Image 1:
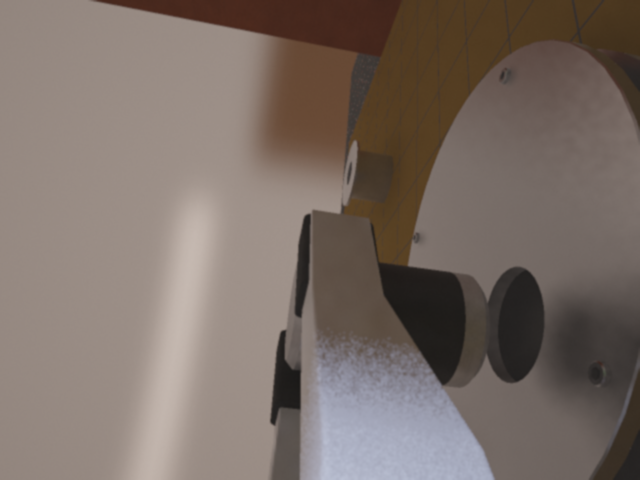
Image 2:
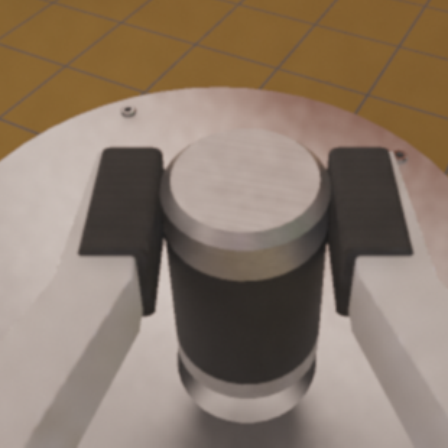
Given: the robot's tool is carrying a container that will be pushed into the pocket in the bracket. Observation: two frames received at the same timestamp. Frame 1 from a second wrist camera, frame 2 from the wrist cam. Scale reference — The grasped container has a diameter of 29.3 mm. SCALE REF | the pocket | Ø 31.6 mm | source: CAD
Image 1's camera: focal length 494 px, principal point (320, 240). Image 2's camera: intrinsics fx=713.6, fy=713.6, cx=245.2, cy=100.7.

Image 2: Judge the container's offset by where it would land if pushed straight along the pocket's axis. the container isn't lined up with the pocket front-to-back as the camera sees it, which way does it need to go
back, away from the camera
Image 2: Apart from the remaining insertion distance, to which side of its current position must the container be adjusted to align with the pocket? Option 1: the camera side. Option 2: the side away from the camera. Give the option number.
2
